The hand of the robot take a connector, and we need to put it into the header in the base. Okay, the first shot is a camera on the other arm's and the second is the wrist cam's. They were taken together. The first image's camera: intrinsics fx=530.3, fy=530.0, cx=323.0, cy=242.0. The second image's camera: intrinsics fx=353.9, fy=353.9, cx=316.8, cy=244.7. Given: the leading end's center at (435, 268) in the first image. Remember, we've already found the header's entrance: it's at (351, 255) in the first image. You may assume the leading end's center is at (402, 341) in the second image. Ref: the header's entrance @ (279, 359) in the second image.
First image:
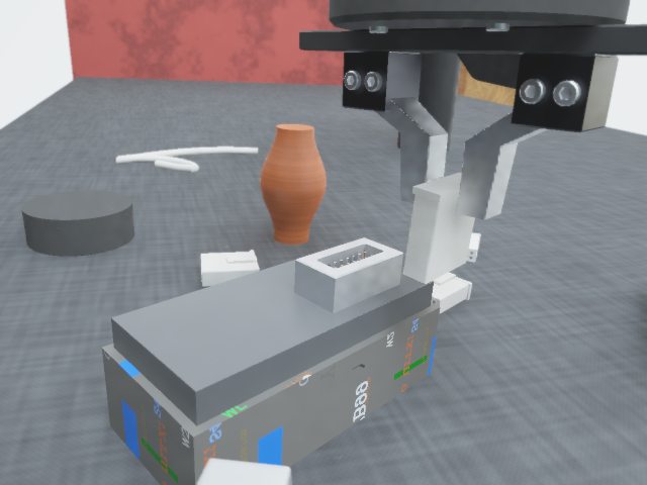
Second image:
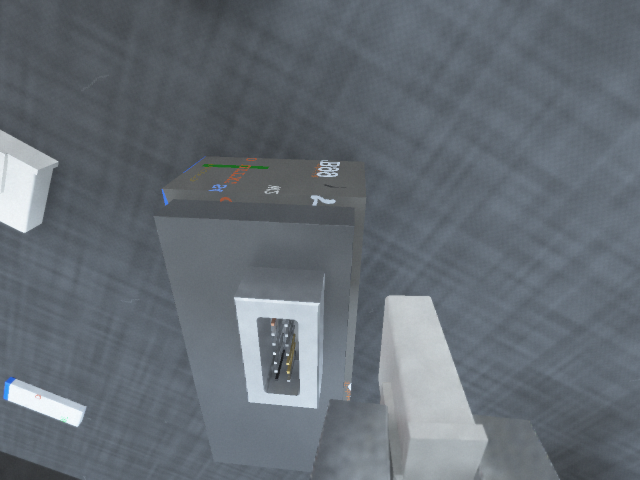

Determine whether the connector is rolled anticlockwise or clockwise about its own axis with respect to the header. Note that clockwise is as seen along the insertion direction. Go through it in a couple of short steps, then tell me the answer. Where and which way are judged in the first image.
Across its leading end, its midline runs from (423, 263) to (447, 273)
Matched to the header, that would run from (424, 263) to (446, 273)
So it's rolled about 2° anticlockwise
Answer: anticlockwise
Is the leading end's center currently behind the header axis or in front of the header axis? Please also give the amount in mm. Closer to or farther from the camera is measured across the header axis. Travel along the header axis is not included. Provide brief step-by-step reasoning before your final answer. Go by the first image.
The first image: leading end at (435, 268), header at (351, 255)
The second image: leading end at (402, 341), header at (279, 359)
Let g be the gap along the axis, d the offset away from the first image's camera, and s the offset to the right in the first image
s ≈ 27.2 mm
In the first image it looks -2.0 mm out along the axis: 0.93 g + 0.38 d - 0.03 s = -2.0
In the second image it looks 23.4 mm across the axis (right is positive): -0.75 d + 0.66 s = 23.4
Solving: g = 1.7 mm, d = -7.3 mm
Answer: 7.3 mm in front
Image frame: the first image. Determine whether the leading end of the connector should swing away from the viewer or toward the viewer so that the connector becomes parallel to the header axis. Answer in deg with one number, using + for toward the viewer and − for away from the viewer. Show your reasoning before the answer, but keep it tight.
If it were straight, the connector would be seen about 67° from end-on
It's seen about 65° from end-on
Its back end leans 67 - 65 = 2° toward the viewer, so its leading end points away from the viewer
Answer: 2
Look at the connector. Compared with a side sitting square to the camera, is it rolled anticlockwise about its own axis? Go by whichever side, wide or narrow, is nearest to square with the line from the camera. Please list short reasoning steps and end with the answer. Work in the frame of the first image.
Across its leading end, its midline runs from (423, 263) to (447, 273)
Square to the camera, that would run from (421, 266) to (449, 271)
So it's rolled about 28° clockwise
Answer: no
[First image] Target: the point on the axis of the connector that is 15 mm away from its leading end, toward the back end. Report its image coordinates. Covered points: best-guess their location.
(443, 224)
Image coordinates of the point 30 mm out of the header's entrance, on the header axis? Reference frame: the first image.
(358, 166)
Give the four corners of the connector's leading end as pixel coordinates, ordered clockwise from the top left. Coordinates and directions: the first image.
(401, 274), (444, 254), (466, 263), (425, 285)
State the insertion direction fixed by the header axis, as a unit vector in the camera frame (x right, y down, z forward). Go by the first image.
[-0.06, 0.93, 0.36]
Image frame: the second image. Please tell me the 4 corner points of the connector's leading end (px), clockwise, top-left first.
(385, 294), (431, 294), (416, 380), (377, 379)
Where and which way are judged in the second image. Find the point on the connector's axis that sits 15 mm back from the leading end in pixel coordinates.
(416, 407)
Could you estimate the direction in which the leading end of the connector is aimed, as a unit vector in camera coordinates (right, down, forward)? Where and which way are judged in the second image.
[0.05, -0.51, 0.86]
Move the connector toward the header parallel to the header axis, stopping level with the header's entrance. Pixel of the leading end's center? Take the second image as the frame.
(401, 334)
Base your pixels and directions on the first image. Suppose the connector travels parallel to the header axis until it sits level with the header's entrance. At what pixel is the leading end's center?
(434, 273)
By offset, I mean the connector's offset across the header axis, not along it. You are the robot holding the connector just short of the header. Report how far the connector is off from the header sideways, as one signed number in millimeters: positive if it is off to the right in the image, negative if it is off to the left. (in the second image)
+26.1 mm
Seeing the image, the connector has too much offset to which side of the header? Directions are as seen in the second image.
The right
